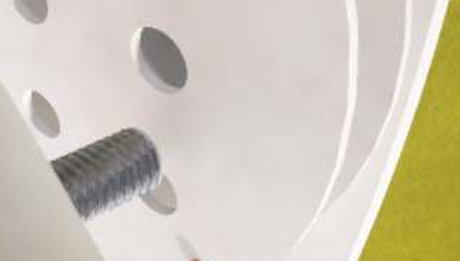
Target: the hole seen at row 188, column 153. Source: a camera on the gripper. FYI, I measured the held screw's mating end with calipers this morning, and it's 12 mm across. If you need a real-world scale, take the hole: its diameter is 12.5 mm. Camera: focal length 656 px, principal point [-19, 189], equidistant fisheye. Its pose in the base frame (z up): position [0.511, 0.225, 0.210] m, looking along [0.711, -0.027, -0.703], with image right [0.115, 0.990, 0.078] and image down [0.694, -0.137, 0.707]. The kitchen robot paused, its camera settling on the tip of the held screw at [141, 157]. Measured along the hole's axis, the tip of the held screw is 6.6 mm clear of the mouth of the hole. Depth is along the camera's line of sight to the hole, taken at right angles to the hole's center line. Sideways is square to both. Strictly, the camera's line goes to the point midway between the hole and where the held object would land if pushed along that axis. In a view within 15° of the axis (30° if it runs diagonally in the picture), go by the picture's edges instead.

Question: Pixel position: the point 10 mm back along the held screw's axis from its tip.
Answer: [97, 178]

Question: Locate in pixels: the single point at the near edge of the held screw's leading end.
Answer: [156, 145]

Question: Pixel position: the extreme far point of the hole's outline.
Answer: [140, 198]

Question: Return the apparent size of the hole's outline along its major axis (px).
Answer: 62

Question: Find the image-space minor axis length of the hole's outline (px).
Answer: 33

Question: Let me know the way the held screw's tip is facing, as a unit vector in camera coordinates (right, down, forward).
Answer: [0.87, -0.37, 0.34]

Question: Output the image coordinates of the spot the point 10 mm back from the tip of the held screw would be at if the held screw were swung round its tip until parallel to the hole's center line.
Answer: [102, 187]

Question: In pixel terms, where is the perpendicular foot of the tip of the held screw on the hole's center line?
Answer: [130, 206]

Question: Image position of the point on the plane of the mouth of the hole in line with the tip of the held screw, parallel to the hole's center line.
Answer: [166, 139]

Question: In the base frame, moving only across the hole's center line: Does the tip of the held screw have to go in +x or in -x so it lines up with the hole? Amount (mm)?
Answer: 14.8 mm +x

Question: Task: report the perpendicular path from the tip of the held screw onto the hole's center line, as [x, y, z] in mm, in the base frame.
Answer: [14.8, -0.8, -2.0]

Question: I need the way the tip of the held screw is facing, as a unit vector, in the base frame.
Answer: [0.08, 0.90, -0.43]

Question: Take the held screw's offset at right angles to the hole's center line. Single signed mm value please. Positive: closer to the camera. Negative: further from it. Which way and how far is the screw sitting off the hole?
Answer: 13.7

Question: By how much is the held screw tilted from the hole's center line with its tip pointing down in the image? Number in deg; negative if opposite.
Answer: +10

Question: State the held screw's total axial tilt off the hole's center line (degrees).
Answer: 10
